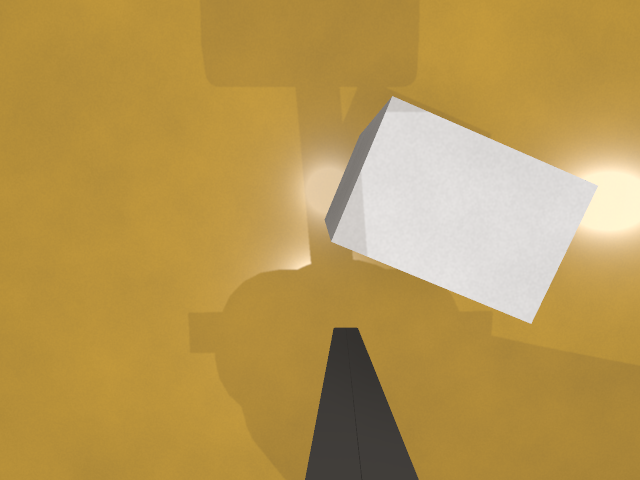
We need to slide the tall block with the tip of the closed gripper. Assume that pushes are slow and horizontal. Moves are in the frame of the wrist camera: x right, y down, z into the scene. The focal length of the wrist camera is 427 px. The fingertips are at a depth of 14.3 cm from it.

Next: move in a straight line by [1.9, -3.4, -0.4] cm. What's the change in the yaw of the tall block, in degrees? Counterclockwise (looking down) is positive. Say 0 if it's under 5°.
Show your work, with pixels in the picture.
The push goes from [345, 335] to [403, 233].
In the picture, it goes mostly up.
The center of mass is at [425, 207]. Projected to the push's height, it's at [419, 206].
The push's line passes through the center of mass.
Pushing up, through the center of mass, slides it with almost no turn.
Answer: 0
